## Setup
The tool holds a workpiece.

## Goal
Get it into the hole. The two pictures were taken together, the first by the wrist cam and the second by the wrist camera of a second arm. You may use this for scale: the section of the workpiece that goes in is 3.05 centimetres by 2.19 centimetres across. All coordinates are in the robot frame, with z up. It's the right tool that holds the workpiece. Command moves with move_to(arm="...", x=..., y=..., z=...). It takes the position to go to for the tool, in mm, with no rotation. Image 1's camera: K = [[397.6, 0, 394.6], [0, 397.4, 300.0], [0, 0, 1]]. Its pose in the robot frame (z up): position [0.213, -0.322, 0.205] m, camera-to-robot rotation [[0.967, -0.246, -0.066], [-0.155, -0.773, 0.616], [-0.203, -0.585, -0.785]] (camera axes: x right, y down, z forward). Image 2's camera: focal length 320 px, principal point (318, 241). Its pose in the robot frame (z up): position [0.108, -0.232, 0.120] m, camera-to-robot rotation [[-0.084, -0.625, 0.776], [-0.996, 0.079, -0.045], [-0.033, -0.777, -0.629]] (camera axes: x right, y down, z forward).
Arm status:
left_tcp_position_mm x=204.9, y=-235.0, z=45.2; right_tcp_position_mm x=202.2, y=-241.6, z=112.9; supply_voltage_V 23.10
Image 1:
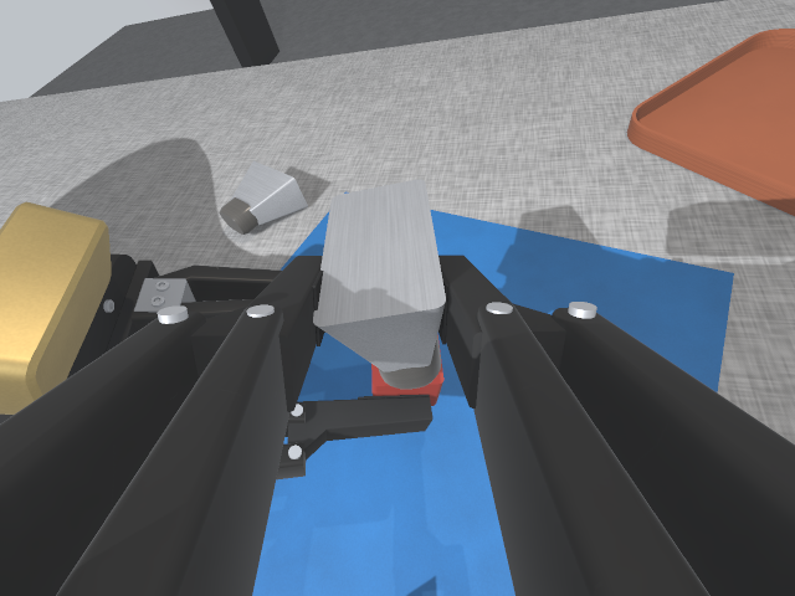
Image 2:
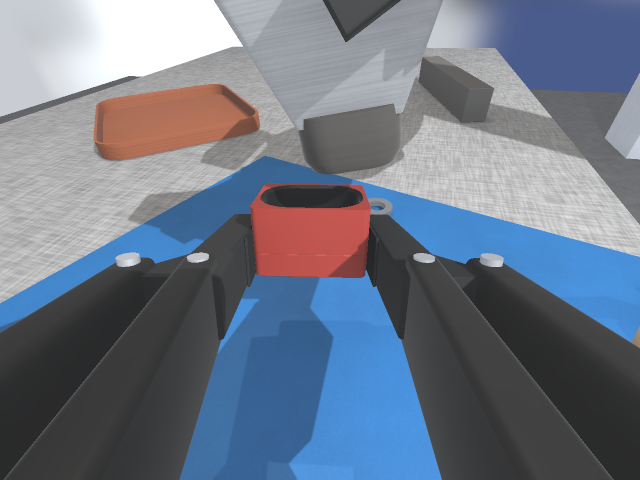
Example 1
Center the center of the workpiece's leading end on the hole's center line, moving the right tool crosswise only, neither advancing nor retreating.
move_to(arm="right", x=203.1, y=-228.6, z=113.4)
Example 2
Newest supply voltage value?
23.10 V
